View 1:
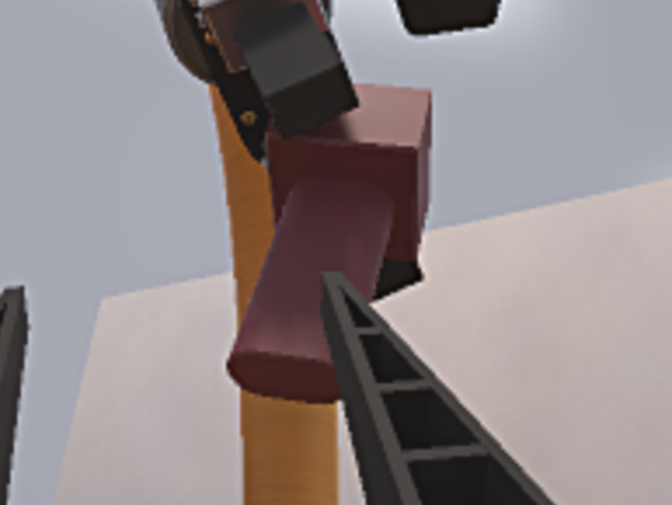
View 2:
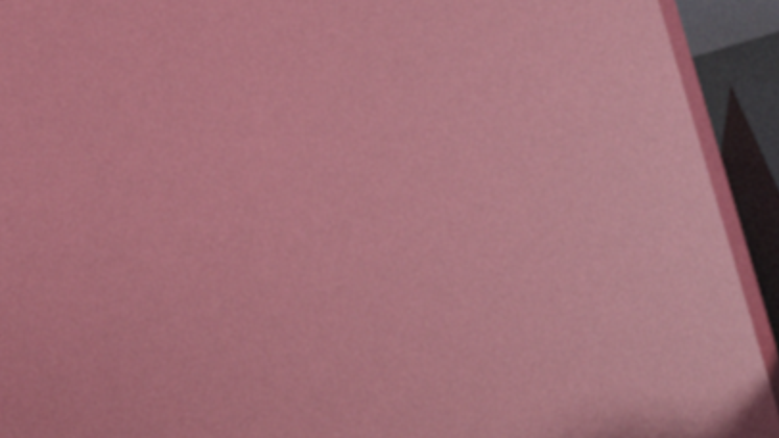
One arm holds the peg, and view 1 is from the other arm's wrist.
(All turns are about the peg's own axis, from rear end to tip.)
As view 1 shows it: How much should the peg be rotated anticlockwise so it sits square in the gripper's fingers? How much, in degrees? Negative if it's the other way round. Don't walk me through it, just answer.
+17

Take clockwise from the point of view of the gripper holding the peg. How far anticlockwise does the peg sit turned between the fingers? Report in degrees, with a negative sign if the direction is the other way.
+17

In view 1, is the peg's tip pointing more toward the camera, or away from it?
toward

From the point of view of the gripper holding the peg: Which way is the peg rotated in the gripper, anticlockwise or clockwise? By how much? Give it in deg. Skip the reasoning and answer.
anticlockwise, 17 degrees

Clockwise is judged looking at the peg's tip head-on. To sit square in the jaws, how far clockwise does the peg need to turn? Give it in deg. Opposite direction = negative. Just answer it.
-17
